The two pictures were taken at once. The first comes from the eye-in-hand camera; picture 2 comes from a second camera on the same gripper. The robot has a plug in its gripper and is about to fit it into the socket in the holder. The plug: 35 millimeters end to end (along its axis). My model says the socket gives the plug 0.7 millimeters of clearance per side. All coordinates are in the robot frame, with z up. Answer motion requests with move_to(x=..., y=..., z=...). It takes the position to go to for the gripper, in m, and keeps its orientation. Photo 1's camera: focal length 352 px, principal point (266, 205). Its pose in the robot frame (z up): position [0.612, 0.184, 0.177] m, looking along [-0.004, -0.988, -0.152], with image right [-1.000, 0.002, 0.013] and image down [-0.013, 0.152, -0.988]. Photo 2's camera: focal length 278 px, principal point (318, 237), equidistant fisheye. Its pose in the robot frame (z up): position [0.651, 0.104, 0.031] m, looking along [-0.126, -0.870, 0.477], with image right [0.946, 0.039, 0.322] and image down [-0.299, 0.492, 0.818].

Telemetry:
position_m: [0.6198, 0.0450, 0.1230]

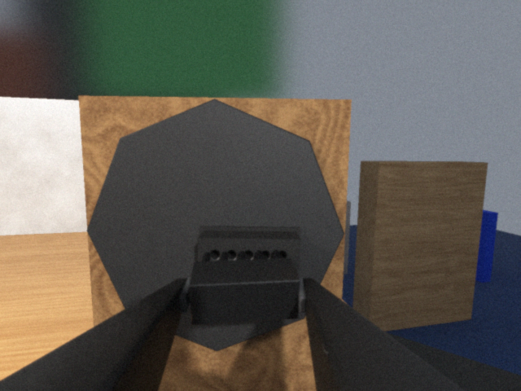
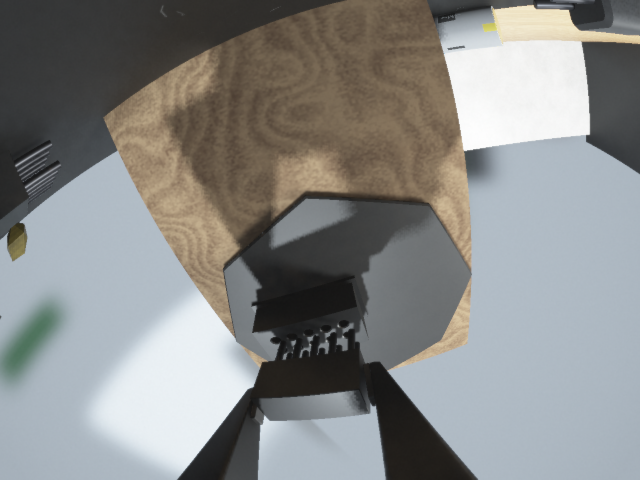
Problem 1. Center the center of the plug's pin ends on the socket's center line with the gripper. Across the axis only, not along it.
move_to(x=0.6168, y=0.0450, z=0.1212)

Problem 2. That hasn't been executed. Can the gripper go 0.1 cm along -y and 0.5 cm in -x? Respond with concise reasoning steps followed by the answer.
Now at [0.6198, 0.0450, 0.1230]
Move by [-0.0050, -0.0010, 0.0000]
x: 0.6198 - 0.0050 = 0.6148
y: 0.0450 - 0.0010 = 0.0440
z: 0.1230 + 0.0000 = 0.1230
=> move_to(x=0.6148, y=0.0440, z=0.1230)
